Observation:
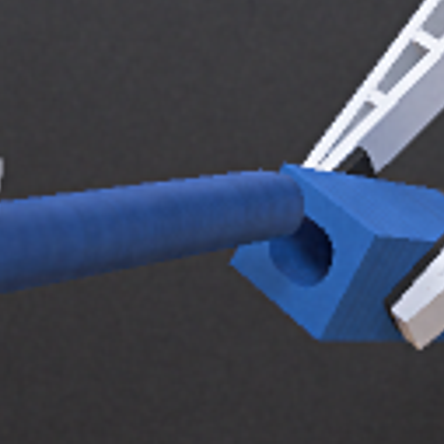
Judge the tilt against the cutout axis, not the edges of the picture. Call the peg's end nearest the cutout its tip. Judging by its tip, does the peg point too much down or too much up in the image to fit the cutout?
up

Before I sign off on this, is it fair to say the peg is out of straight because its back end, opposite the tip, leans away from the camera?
No

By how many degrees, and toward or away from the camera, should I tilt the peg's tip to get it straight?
2 degrees, toward the camera.

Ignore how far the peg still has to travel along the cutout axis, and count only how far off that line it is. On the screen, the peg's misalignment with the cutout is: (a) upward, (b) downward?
(a) upward

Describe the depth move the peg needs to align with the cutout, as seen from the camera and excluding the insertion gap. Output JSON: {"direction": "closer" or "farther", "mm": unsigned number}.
{"direction": "farther", "mm": 3}

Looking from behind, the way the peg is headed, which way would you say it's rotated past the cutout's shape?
Counterclockwise.

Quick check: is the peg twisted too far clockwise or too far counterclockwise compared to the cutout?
counterclockwise
